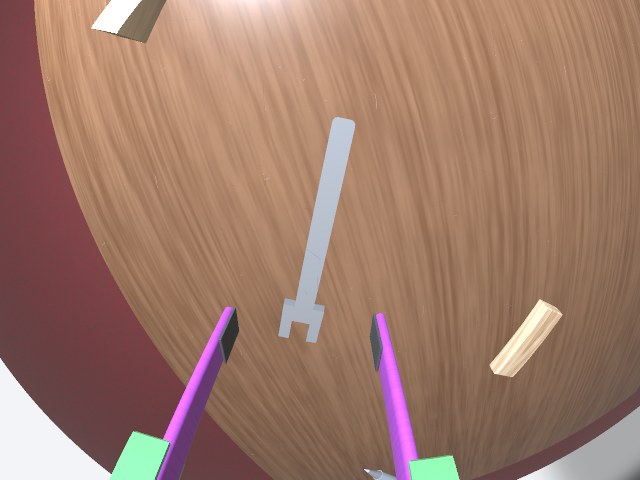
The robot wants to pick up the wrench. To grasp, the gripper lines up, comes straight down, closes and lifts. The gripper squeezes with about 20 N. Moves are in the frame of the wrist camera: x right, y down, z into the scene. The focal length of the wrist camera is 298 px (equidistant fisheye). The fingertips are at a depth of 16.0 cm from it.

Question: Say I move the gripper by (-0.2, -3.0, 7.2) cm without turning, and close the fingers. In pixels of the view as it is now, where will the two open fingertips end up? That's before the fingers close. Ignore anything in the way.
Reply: (259, 259) and (354, 262)

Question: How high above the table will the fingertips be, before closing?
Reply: 0.6 cm

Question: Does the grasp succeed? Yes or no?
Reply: Yes

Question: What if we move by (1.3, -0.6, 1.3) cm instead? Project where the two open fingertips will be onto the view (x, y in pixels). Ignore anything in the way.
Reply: (264, 305) and (389, 309)

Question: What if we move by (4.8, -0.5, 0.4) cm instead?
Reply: (322, 310) and (448, 310)

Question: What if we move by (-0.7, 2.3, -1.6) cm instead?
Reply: (221, 365) and (362, 374)

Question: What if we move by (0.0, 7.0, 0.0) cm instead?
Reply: (246, 421) and (365, 428)

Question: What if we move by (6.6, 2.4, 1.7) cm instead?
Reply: (351, 349) and (461, 345)

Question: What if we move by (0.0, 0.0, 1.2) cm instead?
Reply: (242, 313) and (367, 318)

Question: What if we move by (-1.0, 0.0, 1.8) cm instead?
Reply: (230, 311) and (350, 317)
